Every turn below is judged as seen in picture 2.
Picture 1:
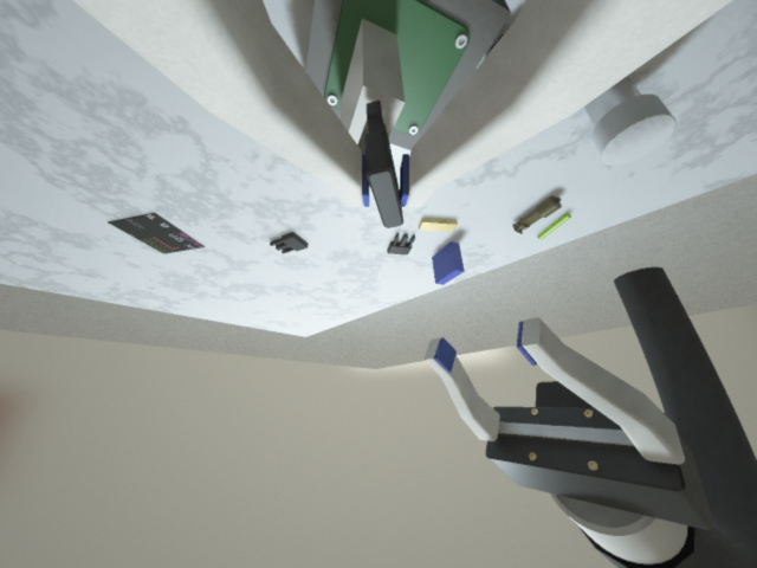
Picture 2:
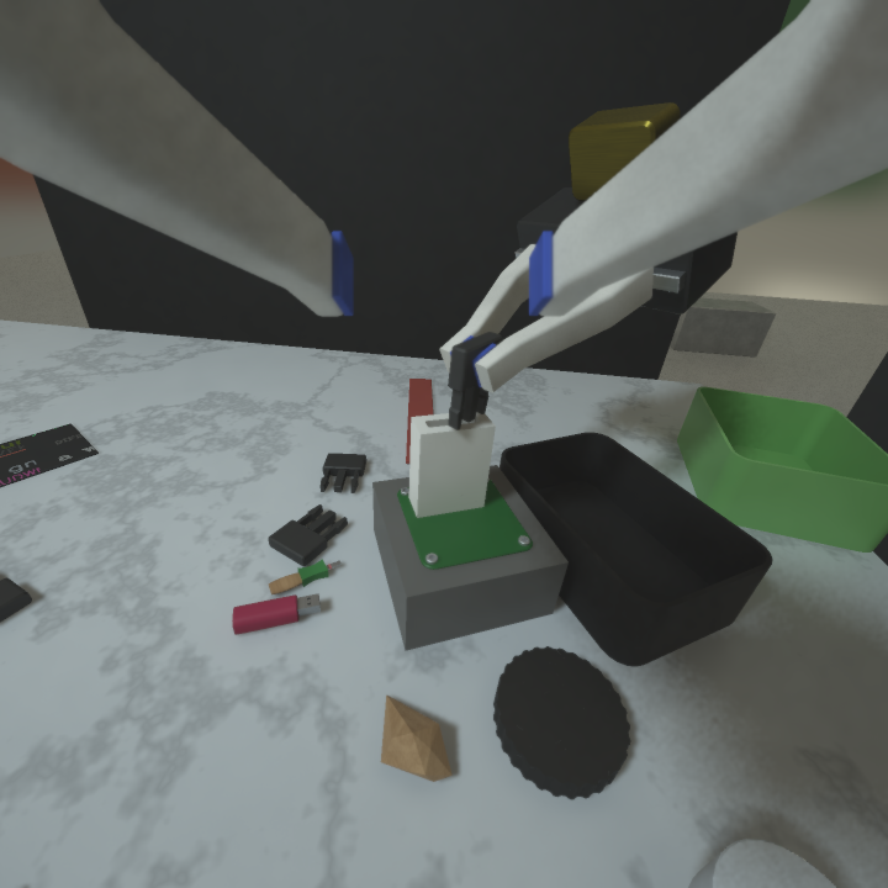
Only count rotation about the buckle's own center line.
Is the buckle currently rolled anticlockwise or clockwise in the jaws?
anticlockwise
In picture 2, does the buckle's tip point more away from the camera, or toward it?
away
